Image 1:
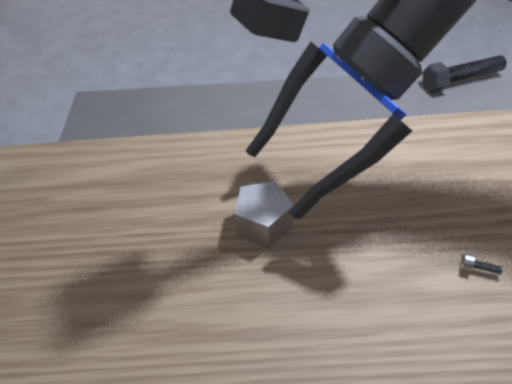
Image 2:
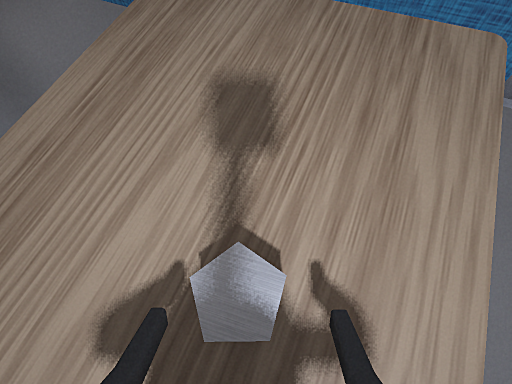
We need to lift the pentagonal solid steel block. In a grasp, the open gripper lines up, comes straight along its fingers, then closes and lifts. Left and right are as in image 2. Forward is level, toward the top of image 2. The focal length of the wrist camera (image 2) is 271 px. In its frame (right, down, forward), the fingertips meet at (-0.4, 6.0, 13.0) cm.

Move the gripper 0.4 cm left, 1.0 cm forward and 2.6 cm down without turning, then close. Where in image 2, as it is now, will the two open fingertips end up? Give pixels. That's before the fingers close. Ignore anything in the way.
(177, 298) and (311, 299)

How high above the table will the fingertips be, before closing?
2.2 cm

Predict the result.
It's held firmly, and lifts cleanly.

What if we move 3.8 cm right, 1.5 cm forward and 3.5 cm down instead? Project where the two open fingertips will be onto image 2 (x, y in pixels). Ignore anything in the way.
(250, 289) and (378, 290)

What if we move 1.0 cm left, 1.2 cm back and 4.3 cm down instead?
(172, 339) and (301, 341)
